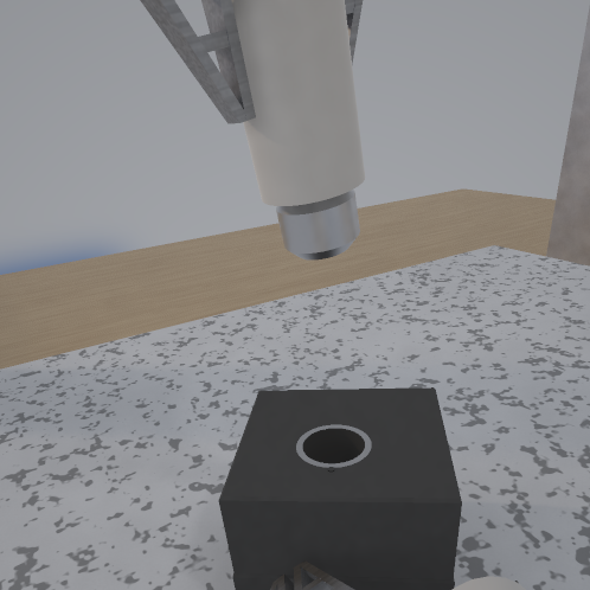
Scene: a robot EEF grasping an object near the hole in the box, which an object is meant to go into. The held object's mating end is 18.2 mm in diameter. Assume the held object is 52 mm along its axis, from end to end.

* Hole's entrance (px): (333, 445)
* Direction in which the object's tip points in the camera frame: [0.20, 0.76, 0.62]
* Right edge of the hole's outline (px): (365, 443)
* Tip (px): (323, 248)
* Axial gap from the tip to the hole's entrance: 56.8 mm
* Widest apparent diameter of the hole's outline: 62 px
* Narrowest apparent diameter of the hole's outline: 35 px
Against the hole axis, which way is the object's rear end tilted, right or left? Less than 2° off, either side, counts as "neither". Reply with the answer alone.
Left
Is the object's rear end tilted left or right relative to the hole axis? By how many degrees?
7° left
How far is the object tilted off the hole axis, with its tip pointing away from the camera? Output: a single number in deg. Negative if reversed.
7
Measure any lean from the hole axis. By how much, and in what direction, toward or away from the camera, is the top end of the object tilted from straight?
7° toward the camera
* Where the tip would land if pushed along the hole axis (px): (334, 444)
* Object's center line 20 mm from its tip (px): (307, 158)
